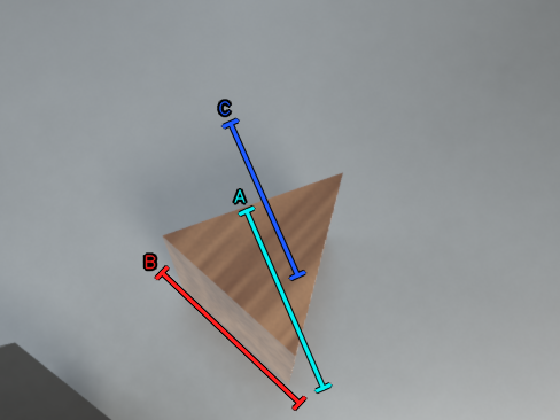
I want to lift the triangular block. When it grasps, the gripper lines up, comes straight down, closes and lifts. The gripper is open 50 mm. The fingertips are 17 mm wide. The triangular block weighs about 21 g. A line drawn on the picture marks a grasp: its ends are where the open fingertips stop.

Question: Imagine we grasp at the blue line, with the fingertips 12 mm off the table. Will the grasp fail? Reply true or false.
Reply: true
